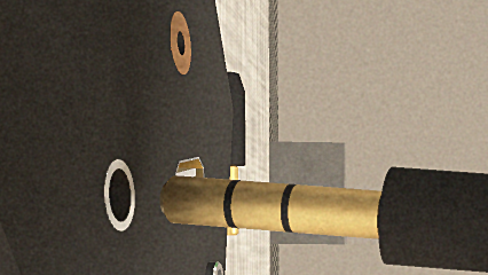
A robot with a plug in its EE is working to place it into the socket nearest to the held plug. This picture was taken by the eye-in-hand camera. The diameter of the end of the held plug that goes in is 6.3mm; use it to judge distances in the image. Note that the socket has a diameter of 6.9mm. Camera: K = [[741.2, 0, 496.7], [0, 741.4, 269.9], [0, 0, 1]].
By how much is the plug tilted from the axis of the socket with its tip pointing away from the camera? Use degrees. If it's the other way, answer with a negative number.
+9
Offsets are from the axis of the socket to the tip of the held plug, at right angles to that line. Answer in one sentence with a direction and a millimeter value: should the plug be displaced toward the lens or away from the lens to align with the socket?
It should be displaced 2.4 mm toward the lens.
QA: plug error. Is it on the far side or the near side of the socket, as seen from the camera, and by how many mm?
Far side, 2.4 mm
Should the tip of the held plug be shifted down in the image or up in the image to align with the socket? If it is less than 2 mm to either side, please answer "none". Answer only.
none
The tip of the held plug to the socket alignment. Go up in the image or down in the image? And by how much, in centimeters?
up, 0.04 cm
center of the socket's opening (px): (120, 195)
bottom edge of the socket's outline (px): (121, 222)
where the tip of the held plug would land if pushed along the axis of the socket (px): (127, 198)
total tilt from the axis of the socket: 9°
